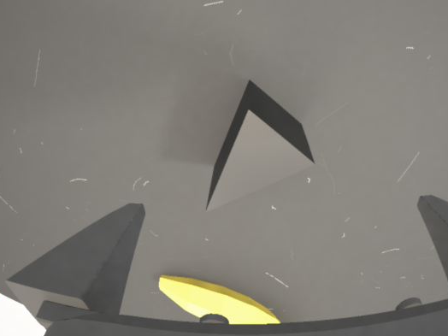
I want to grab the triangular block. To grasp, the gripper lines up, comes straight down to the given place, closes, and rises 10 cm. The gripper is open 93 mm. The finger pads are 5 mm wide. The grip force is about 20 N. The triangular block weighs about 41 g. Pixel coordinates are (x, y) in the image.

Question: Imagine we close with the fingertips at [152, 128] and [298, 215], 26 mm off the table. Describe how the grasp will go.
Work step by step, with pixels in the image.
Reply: Way in: clear.
The fingers overlap it by 17 mm from their tips.
Width at the pads: 14 mm
Once gripped, the pads press on it about 20° from head-on.
Weight: about 41 g
Center of mass: [254, 143], 21 mm horizontally from the middle of where it's gripped
The pads can hold that.
Answer: It's held firmly, and lifts cleanly.
